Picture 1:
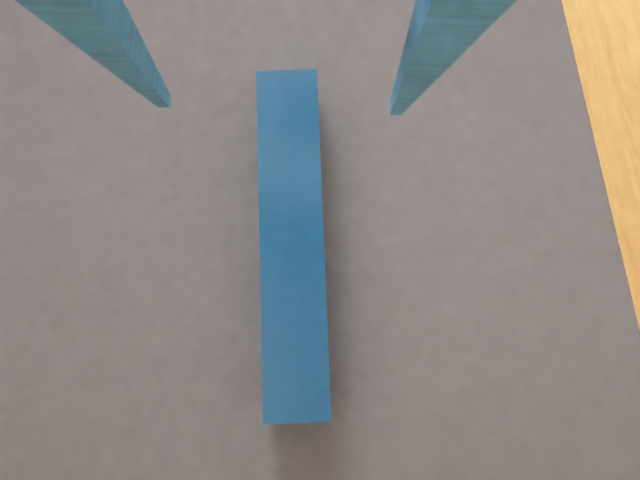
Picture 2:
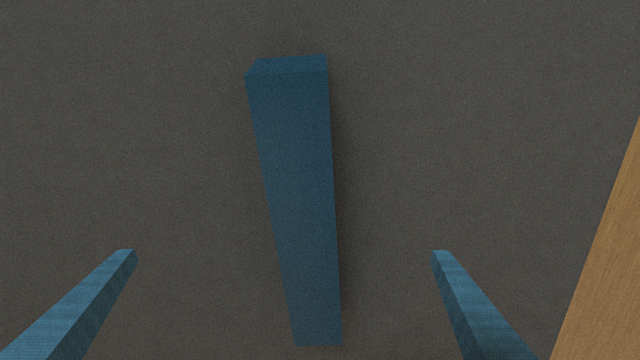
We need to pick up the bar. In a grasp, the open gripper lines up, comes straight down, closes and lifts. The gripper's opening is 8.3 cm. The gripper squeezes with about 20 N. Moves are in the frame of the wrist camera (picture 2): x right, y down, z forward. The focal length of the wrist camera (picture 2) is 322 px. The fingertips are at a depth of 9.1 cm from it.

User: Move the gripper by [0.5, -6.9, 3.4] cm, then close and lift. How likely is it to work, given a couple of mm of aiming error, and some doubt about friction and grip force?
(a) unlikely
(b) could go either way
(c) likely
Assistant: b

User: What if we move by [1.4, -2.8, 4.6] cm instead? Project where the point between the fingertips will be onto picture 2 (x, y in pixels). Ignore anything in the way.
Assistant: [328, 164]

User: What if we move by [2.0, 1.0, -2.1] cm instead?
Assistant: [364, 326]
